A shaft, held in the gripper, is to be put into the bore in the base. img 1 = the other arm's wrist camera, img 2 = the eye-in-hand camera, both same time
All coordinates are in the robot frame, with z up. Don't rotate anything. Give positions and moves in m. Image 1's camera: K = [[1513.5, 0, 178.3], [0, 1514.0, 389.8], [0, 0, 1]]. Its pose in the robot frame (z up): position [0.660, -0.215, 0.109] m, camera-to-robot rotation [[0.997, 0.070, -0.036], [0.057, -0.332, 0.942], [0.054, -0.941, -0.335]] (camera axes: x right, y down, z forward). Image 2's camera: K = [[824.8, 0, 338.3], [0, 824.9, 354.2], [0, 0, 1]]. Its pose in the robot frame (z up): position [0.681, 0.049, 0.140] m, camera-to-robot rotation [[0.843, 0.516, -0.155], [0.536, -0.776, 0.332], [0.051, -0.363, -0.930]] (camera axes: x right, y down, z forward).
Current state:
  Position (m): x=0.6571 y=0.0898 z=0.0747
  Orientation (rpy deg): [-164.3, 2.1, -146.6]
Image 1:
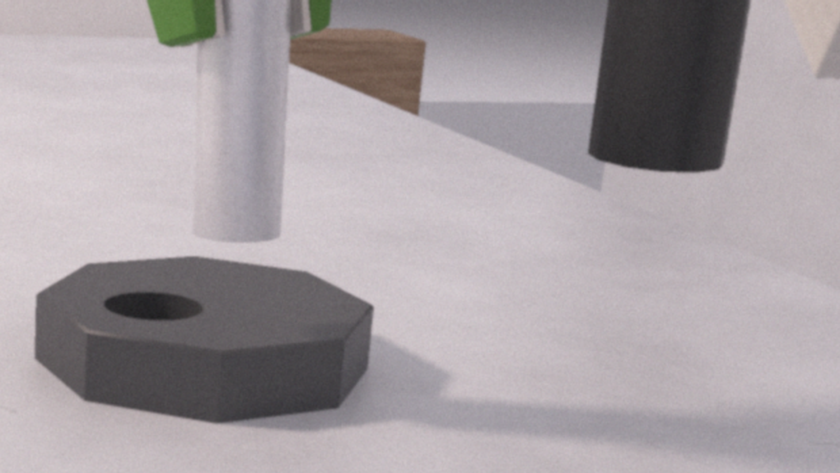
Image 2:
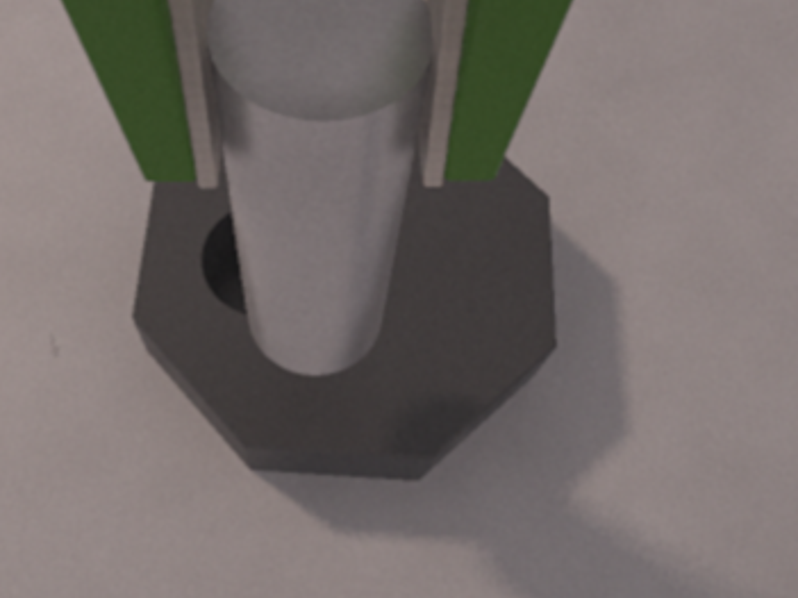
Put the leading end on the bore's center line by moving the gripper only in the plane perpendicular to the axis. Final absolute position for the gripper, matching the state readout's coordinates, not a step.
x=0.6401 y=0.1016 z=0.0747
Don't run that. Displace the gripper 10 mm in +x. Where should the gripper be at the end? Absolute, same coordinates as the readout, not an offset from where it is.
x=0.6671 y=0.0898 z=0.0747
